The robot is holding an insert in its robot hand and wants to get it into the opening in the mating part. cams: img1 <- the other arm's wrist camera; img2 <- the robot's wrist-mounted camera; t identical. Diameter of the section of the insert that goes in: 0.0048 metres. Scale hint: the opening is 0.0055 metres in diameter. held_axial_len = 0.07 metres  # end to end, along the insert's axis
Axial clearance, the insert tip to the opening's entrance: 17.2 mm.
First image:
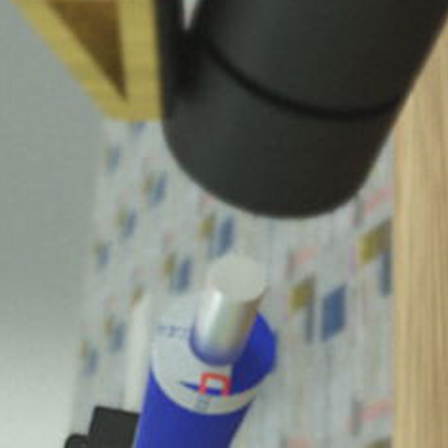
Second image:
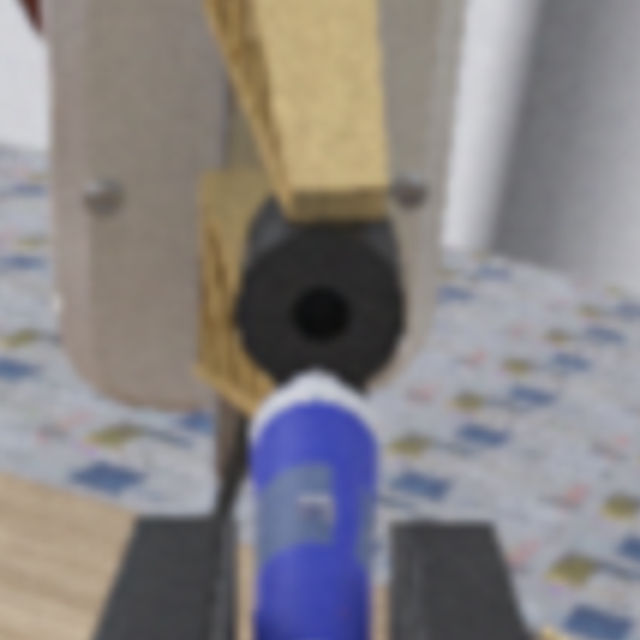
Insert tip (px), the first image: (238,277)
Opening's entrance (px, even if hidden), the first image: (268,131)
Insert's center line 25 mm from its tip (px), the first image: (181,440)
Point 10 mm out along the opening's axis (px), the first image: (232,217)
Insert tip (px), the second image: (316,400)
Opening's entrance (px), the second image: (320,314)
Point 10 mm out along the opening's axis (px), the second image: (320,347)
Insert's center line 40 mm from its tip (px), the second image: (312,633)
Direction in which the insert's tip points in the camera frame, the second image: [0.05, -0.51, 0.86]
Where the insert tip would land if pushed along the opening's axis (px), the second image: (317,339)
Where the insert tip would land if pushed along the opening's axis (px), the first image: (300,138)

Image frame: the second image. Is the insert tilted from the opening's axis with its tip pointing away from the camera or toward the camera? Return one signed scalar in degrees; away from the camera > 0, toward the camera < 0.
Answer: -3

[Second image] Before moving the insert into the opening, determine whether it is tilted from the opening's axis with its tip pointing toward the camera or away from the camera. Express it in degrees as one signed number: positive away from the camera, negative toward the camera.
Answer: -3

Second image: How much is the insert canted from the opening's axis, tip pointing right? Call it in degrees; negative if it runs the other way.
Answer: 0

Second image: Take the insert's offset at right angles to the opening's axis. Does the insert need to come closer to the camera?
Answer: Yes.

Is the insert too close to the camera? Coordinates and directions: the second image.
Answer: No.
